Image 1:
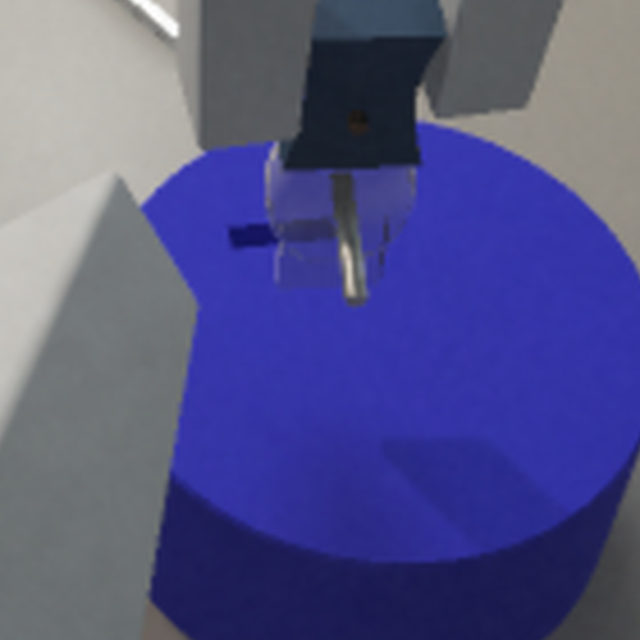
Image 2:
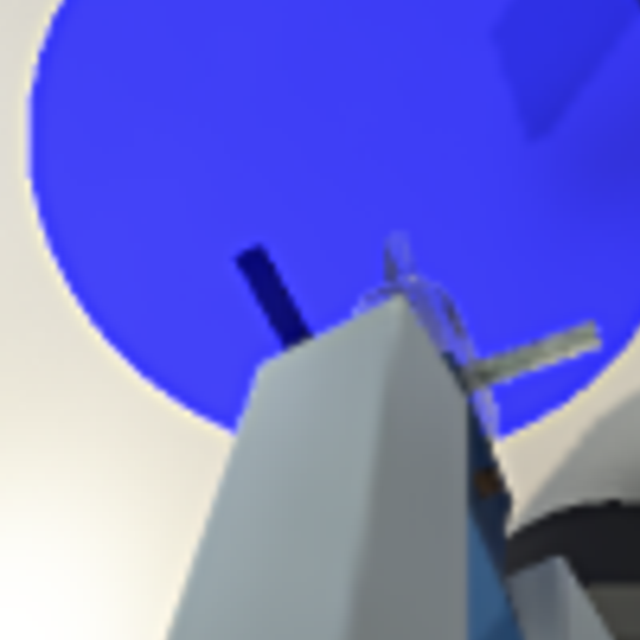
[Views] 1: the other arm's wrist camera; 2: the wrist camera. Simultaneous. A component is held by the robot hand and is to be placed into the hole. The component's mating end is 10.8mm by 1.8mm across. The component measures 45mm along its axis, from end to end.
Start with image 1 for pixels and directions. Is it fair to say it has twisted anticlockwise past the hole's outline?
No
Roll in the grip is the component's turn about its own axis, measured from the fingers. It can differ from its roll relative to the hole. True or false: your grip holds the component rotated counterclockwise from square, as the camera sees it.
False
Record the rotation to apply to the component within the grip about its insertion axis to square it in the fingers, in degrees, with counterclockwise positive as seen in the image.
+9°
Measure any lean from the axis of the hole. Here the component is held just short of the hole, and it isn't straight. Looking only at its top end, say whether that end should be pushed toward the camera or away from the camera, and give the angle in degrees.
Away from the camera, 7°
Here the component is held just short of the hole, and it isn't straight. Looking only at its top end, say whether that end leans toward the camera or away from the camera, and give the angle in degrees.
Toward the camera, 7°
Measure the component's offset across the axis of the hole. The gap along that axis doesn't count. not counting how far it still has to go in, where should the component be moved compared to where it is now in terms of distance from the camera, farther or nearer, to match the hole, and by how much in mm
farther, 16 mm
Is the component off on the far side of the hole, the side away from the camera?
No
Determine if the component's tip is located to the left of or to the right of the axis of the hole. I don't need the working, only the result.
right
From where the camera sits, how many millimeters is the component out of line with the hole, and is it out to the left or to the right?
6 mm, to the right
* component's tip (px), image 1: (327, 280)
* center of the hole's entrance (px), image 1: (282, 232)
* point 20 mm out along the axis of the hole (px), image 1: (295, 112)
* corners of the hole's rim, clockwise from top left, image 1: (227, 226), (331, 217), (336, 238), (231, 249)
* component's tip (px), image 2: (415, 286)
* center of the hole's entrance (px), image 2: (276, 302)
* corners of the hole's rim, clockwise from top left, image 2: (231, 256), (262, 243), (320, 349), (290, 361)
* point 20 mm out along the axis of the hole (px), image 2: (233, 410)
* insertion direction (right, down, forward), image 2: [0.06, -0.29, 0.95]
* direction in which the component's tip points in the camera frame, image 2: [-0.06, -0.29, 0.96]
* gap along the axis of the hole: 12 mm
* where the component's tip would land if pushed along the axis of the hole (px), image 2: (426, 231)
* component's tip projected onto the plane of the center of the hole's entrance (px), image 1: (317, 348)
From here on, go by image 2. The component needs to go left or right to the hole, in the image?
Left
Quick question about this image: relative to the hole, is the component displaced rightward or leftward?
It's displaced rightward.
